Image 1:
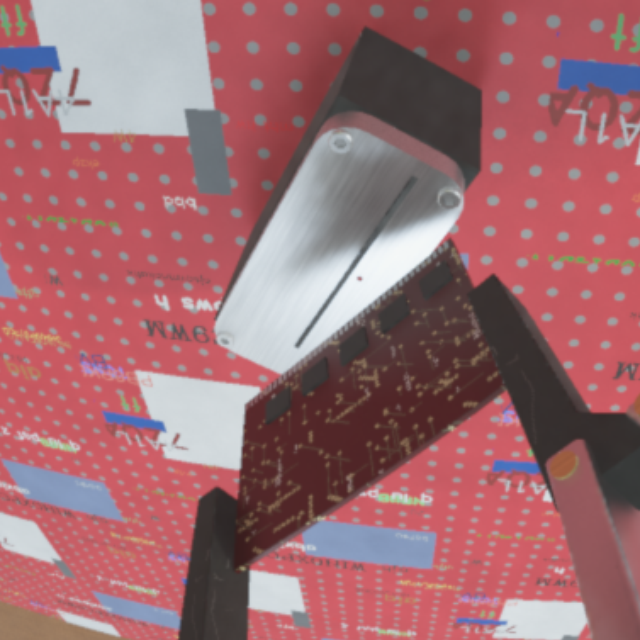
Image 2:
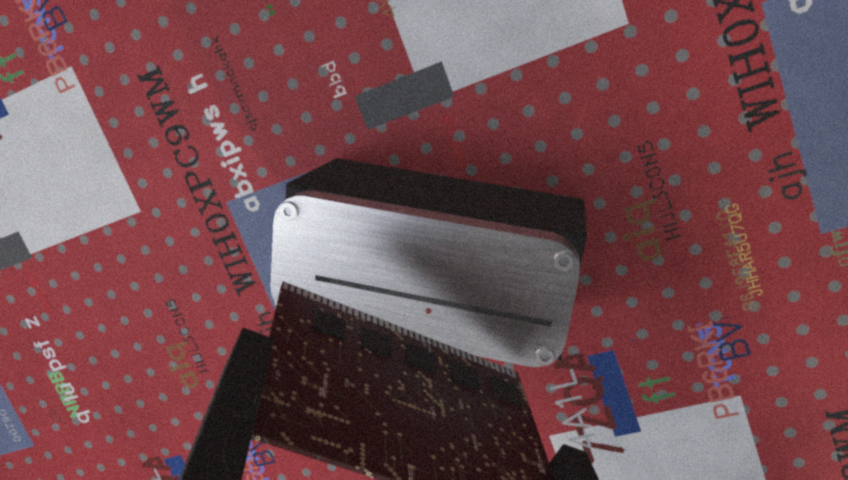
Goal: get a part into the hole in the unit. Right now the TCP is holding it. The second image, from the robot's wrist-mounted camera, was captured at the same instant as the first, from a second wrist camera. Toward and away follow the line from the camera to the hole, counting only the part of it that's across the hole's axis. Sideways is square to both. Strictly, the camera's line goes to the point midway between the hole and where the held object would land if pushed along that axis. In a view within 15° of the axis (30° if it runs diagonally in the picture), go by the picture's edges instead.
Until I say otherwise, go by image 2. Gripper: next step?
Swing the part's rear end 18° to the left, pivoting on its leading end. Roll it 20° anticlockwise, as seen from its rear end. Move the part 2.2 mm to the right and 4.4 mm toward the viewer. Then guide it straight in.
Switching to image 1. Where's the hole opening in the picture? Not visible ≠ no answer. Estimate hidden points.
(348, 272)
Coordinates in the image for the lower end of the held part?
(343, 327)
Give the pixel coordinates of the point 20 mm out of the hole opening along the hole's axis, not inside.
(337, 319)
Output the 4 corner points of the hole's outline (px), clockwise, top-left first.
(409, 179), (416, 182), (300, 346), (294, 344)
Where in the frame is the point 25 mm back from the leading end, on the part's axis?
(349, 380)
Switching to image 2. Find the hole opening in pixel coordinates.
(429, 300)
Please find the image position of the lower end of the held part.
(405, 330)
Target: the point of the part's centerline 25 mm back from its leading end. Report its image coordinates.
(409, 380)
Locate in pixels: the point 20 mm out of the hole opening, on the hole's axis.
(416, 325)
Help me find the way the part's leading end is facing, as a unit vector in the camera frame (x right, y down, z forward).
[-0.08, -0.42, 0.91]
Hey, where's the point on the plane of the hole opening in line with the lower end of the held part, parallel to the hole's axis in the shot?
(418, 307)
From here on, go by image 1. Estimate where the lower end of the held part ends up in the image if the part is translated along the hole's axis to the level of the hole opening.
(353, 285)
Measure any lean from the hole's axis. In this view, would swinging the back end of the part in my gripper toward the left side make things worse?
No
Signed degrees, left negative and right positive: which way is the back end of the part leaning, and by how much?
+10°
